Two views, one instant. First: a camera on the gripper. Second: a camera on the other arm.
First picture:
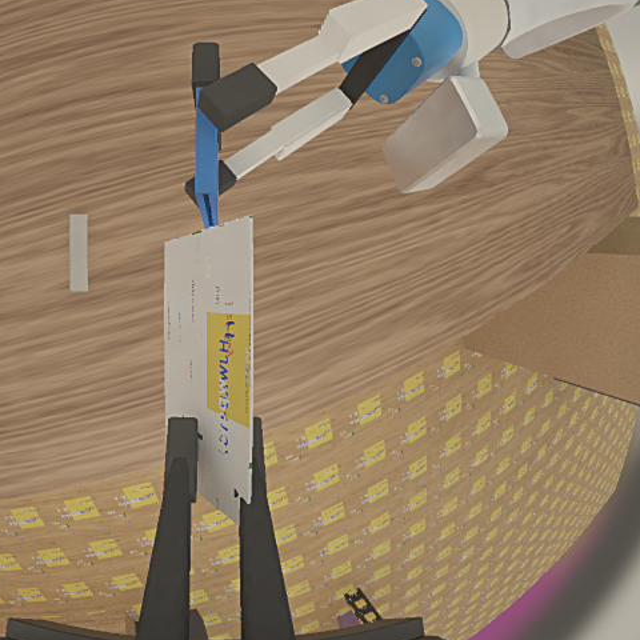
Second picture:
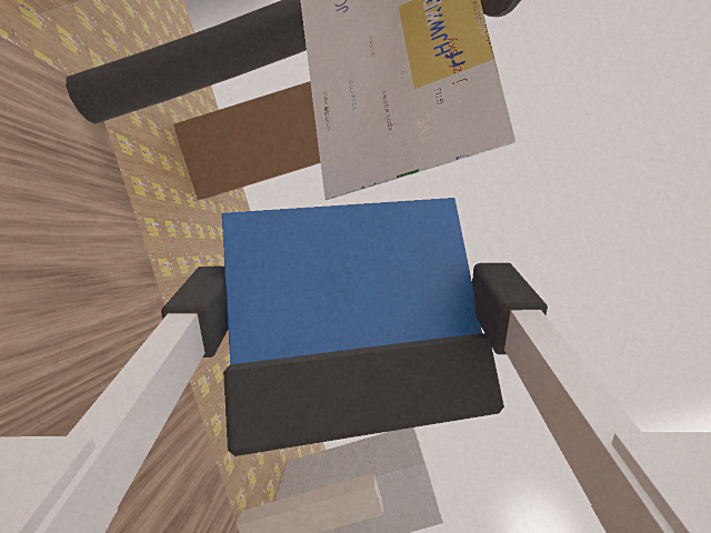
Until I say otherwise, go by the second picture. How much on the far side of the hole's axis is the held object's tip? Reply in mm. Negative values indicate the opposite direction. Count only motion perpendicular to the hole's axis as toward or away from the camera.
7.3
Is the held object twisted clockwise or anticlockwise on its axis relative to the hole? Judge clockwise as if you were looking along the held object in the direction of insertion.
clockwise
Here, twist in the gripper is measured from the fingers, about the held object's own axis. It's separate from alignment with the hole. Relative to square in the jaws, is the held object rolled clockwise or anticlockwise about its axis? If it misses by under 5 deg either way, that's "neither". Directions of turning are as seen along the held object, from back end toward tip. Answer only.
clockwise
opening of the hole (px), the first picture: [209, 214]
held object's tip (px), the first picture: [200, 231]
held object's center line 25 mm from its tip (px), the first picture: [200, 312]
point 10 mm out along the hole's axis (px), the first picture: [209, 241]
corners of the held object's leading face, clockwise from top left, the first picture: [166, 241], [246, 216], [249, 216], [168, 241]
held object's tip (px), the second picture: [412, 173]
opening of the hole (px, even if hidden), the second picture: [342, 209]
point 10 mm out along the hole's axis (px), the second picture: [337, 174]
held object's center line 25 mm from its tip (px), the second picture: [398, 95]
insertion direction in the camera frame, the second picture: [0.13, 0.96, -0.24]
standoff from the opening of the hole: 9.9 mm
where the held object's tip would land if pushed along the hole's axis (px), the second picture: [418, 207]
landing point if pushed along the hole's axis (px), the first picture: [200, 200]
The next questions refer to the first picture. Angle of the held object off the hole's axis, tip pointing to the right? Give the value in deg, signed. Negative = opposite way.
0
